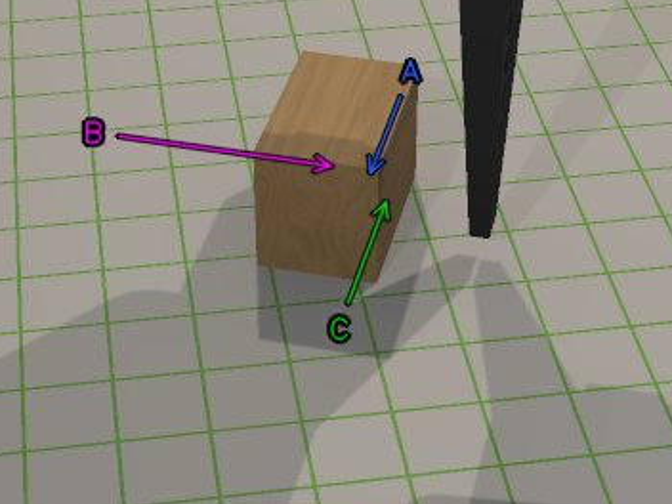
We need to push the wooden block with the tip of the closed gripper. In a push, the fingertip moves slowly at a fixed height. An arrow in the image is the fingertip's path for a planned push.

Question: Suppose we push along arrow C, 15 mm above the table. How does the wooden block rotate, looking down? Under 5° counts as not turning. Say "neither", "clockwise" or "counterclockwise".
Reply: counterclockwise
